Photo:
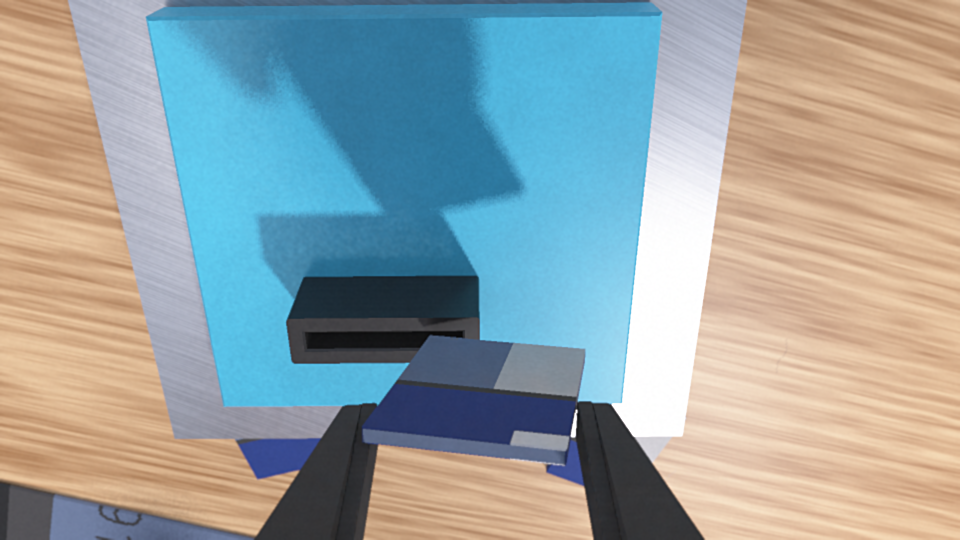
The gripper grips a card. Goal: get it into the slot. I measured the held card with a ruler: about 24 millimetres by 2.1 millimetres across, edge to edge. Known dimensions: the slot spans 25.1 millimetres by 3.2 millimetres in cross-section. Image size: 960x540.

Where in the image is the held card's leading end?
(506, 348)
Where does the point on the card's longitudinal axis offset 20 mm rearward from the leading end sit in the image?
(481, 402)
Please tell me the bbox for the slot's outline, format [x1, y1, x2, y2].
[304, 332, 463, 350]
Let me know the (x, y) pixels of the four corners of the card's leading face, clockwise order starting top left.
(430, 335), (585, 348), (585, 361), (430, 347)
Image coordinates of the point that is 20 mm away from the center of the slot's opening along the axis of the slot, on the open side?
(369, 421)
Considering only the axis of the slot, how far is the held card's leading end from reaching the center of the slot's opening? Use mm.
5 mm
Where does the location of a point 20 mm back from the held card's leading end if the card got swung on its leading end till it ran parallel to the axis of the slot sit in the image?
(512, 433)
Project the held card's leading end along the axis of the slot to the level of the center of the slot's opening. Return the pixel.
(505, 331)
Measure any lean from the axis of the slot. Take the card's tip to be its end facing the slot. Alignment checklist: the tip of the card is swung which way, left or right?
right
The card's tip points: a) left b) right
b
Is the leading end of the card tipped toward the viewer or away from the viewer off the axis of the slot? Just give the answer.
Away
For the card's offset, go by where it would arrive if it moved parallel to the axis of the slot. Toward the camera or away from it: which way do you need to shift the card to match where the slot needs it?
Away
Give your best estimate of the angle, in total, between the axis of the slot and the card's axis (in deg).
17
